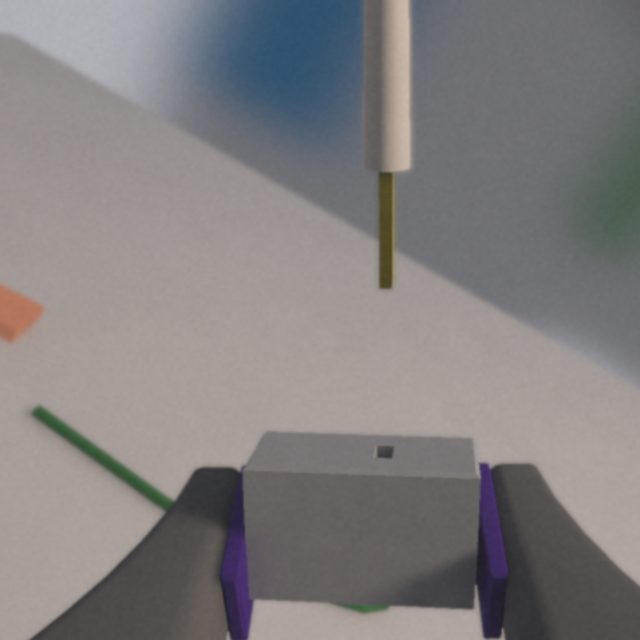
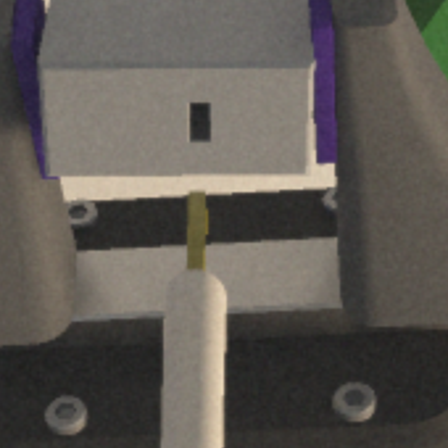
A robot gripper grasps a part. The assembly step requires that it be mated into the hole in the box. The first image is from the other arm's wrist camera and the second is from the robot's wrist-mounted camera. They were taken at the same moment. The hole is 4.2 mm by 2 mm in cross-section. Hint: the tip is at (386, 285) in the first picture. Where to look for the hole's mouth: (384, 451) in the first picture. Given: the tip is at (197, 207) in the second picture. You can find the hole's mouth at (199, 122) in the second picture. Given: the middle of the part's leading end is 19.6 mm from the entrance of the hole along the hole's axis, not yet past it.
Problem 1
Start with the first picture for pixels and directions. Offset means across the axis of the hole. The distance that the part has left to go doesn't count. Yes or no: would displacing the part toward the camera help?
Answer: Yes
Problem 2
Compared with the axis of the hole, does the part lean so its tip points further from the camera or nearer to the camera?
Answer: Further
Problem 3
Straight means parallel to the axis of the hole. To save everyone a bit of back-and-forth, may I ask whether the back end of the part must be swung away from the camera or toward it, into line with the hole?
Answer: Away
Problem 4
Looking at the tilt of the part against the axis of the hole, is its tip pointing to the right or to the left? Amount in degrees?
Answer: Right, 0.7 deg
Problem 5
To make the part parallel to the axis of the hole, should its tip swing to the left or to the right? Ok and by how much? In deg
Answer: Left, 0.7 deg
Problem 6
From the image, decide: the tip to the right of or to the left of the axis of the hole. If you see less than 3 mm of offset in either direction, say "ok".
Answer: ok
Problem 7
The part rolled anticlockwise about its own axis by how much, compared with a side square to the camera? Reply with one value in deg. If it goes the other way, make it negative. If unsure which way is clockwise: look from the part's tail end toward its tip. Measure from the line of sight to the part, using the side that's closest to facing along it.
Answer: -3.5
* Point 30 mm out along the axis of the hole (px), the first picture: (387, 192)
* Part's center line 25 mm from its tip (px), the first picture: (386, 48)
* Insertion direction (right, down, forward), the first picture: [-0.01, 0.96, 0.29]
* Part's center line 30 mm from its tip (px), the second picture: (191, 437)
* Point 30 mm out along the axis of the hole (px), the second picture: (197, 285)
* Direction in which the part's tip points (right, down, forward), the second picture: [0.01, -0.67, 0.74]
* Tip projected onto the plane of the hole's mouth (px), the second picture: (199, 107)
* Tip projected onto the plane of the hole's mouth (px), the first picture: (384, 446)
